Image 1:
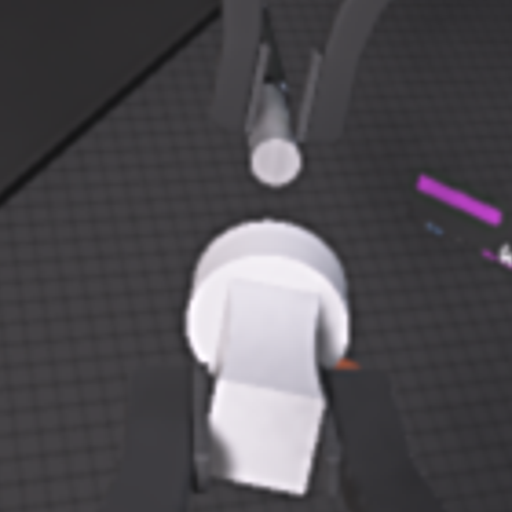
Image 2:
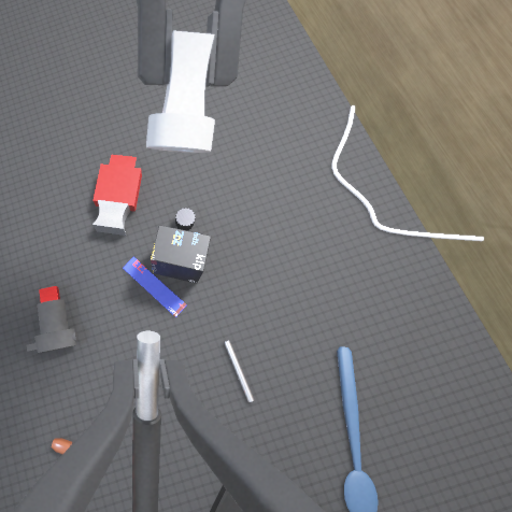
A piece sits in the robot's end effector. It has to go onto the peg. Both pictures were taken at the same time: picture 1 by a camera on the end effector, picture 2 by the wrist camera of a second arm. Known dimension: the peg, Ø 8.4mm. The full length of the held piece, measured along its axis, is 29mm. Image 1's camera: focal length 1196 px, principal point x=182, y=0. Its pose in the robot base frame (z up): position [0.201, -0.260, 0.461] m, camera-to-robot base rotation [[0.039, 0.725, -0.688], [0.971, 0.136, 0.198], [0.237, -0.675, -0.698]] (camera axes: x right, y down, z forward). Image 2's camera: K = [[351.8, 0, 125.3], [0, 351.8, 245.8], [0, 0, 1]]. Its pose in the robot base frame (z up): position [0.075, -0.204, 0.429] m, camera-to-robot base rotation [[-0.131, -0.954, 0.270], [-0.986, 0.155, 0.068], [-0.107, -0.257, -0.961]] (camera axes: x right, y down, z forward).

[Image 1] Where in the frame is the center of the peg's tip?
x=275, y=161
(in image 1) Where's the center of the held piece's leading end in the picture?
x=269, y=289
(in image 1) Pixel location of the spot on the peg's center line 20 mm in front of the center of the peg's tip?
x=284, y=206
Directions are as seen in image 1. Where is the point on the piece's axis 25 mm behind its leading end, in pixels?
x=262, y=415
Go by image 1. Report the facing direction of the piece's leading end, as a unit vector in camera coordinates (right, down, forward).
[0.10, -0.28, 0.95]
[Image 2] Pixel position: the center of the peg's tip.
x=148, y=337
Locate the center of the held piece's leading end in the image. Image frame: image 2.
x=177, y=150
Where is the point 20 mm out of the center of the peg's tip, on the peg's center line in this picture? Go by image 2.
x=149, y=285
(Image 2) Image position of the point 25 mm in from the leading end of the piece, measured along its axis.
x=188, y=54
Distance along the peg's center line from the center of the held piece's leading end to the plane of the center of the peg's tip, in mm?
65 mm
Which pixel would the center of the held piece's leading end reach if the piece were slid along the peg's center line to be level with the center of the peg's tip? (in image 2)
x=169, y=348
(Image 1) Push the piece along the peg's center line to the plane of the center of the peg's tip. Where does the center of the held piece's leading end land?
x=245, y=117
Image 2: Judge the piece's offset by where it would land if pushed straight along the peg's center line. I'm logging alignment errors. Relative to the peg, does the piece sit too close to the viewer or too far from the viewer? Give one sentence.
It sits too close to the viewer.
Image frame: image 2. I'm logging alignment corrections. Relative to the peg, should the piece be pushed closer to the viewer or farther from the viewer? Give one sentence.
It should be pushed farther from the viewer.
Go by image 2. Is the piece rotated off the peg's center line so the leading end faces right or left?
left
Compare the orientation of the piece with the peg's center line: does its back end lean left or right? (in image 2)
right
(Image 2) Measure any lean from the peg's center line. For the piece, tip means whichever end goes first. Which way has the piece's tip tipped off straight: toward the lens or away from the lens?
Toward the lens, by 5°.
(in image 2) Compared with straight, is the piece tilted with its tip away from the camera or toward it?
It's tilted with its tip toward the camera.
